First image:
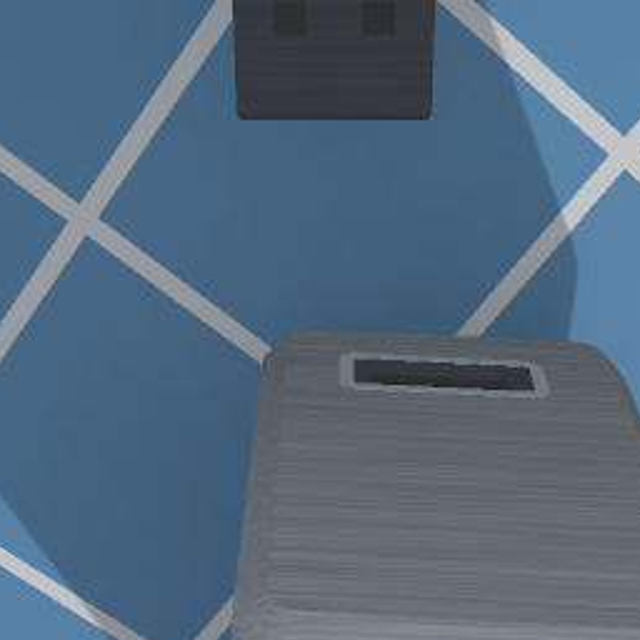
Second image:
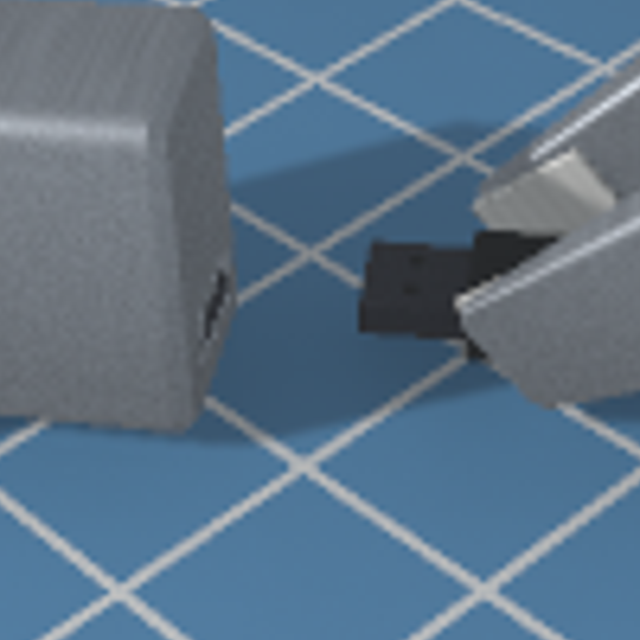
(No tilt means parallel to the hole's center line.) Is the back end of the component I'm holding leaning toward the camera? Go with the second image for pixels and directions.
No.
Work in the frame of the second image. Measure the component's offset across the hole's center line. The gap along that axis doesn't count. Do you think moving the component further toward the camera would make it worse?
No
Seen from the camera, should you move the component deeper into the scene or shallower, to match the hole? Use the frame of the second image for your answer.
Shallower
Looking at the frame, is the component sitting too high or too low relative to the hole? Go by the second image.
Too high
